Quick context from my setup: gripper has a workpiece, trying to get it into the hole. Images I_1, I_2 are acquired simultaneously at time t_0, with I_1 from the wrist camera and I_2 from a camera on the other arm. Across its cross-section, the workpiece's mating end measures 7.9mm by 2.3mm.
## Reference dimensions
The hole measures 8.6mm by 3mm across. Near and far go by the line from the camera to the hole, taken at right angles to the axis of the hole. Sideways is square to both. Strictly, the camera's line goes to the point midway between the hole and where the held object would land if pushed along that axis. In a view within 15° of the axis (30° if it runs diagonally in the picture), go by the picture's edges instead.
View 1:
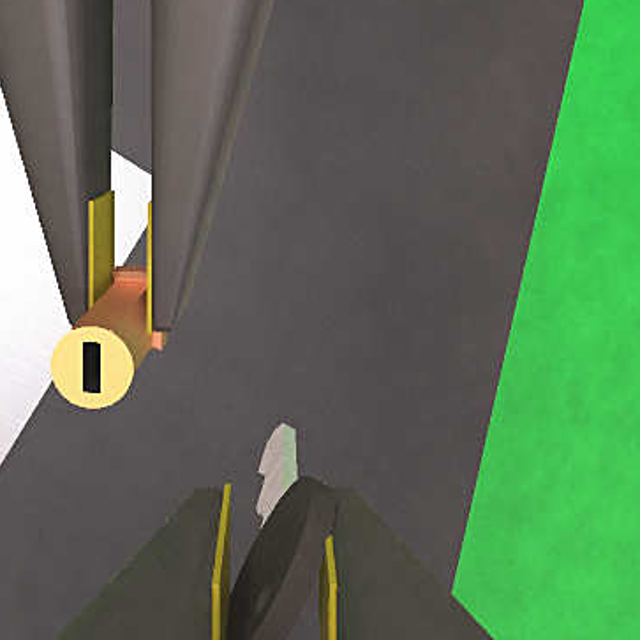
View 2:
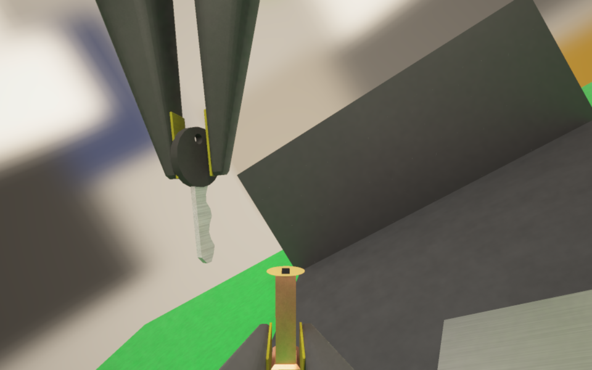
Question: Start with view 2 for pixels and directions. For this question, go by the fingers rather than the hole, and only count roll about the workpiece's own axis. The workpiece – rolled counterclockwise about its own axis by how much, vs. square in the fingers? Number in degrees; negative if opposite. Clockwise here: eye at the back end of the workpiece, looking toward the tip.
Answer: -29

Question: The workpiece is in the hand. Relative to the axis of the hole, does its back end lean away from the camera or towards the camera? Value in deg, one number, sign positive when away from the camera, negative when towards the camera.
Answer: -1

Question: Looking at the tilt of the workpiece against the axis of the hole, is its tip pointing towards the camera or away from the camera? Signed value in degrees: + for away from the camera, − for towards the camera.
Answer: +1

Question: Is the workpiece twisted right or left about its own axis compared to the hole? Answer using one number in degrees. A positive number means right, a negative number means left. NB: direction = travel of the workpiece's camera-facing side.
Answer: -29

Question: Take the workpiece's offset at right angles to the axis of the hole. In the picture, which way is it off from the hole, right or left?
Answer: left

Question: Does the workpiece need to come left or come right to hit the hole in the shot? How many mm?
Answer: Right, 29 mm

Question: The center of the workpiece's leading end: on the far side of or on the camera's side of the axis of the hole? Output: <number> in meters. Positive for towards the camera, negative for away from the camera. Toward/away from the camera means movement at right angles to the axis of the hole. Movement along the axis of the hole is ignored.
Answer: -0.014

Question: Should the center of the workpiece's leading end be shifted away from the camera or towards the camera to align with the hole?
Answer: Towards
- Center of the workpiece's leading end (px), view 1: (276, 439)
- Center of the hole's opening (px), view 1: (91, 367)
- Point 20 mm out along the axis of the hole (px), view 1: (54, 415)
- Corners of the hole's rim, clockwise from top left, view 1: (82, 341), (100, 342), (100, 393), (83, 392)
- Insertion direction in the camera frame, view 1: [0.06, -0.09, 0.99]
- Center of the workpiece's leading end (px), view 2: (207, 262)
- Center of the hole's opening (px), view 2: (285, 270)
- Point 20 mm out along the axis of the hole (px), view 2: (285, 216)
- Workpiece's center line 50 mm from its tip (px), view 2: (195, 135)
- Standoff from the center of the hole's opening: 0.001 m
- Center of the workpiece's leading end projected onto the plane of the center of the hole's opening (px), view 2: (207, 264)
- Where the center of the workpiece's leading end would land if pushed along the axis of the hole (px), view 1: (277, 437)
